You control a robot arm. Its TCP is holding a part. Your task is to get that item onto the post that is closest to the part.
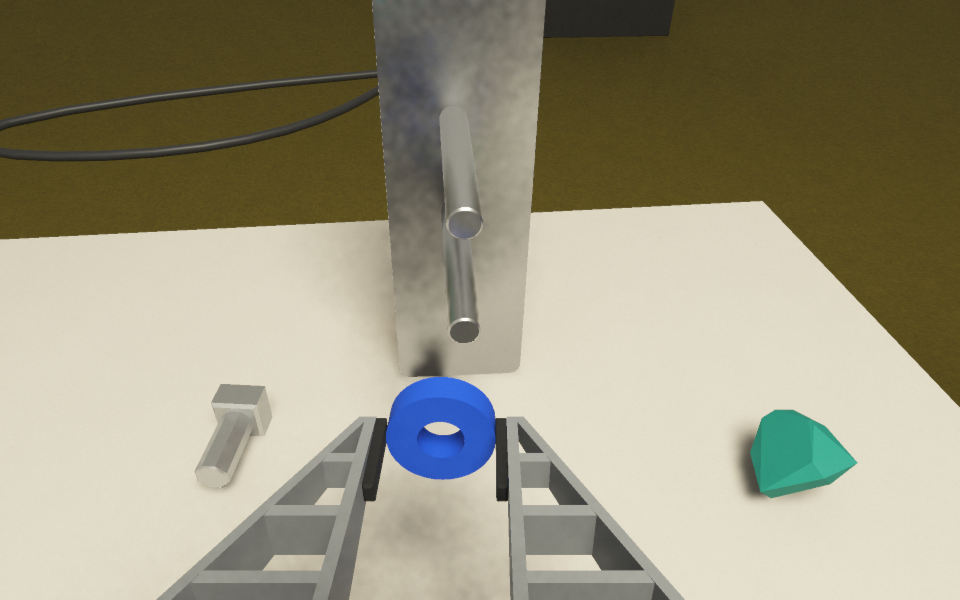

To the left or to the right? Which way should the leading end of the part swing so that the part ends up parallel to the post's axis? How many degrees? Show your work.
Leading end at (442,417)
10 mm back along its center line: (439,452)
If it were straight, that would be at (444,456)
The difference has a component of 4.3 px to the left
At about 5.15 px/mm, that's 4.3 / 5.15 = 0.8 mm
Its tail end leans asin(0.8 / 10) = 5° that way, so its leading end points to the right
=> left, 5°
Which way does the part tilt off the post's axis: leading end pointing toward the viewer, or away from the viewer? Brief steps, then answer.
If it were straight, the part would be seen about 47° from end-on
It's seen about 41° from end-on
Its tail end leans 47 - 41 = 6° toward the viewer, so its leading end points away from the viewer
=> away
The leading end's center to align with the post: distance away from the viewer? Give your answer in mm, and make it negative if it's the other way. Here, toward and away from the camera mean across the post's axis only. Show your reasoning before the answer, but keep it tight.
Leading end at (442,417), post at (464,332)
Gap along the axis ≈ 22.8 mm
Pushed straight on, it lands at (440,345)
Its miss has a component of 11.5 px away from the viewer
Scale that way ≈ 3.27 px/mm
Offset = 11.5 / 3.27 = 3.5 mm
=> -3.5
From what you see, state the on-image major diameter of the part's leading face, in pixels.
105 px
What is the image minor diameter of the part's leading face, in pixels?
80 px
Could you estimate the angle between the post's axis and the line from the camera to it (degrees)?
40°
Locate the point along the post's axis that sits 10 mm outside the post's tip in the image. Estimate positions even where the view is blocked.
(467,361)
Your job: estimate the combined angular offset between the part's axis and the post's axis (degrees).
8°
